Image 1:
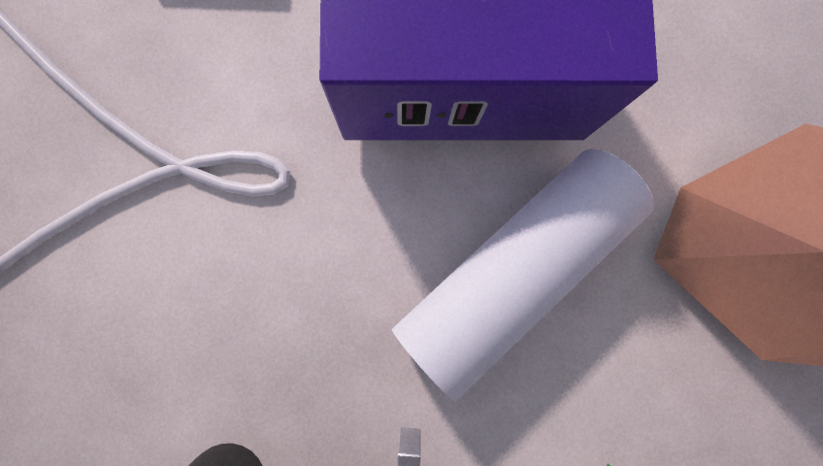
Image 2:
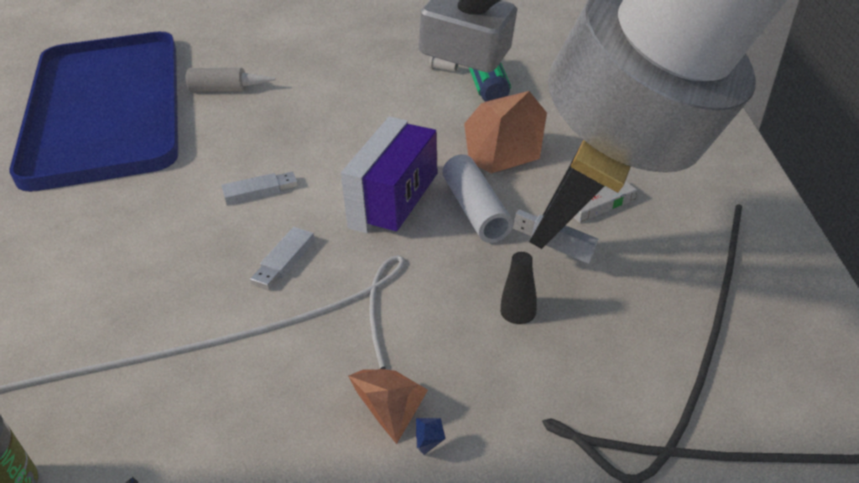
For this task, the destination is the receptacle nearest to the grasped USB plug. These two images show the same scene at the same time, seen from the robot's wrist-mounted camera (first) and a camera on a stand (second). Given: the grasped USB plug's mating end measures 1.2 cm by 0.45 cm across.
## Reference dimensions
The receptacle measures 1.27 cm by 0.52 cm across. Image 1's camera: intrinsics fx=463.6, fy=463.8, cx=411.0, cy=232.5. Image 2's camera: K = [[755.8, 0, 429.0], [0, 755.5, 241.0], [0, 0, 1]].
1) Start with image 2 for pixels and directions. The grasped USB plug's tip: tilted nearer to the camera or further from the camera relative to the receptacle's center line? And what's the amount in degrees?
nearer, 1.4 degrees
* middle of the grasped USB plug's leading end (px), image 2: [515, 218]
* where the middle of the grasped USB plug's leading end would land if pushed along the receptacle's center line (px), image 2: [407, 192]
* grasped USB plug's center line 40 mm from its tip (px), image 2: [580, 245]
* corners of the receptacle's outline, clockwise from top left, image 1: [401, 103], [427, 103], [424, 124], [401, 124]
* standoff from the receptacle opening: 68.0 mm

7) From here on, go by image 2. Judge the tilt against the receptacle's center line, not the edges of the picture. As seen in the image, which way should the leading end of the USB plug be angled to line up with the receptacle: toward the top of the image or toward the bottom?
bottom

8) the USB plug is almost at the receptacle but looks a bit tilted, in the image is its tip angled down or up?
its tip is angled up.
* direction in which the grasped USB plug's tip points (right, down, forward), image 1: [0.07, -1.00, -0.02]
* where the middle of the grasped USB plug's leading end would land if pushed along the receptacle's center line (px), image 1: [407, 115]
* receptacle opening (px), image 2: [408, 190]
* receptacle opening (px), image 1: [413, 114]
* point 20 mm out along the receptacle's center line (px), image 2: [439, 197]
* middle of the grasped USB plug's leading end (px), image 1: [409, 440]

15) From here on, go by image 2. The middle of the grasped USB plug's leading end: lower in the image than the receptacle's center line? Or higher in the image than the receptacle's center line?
lower
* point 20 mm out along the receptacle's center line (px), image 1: [414, 205]

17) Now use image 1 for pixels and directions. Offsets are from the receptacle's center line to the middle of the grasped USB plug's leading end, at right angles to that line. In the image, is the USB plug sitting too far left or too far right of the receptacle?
Left

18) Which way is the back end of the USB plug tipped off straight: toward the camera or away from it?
The back end is tipped away from the camera.

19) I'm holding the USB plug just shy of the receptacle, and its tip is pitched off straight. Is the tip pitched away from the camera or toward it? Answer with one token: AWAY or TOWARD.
TOWARD
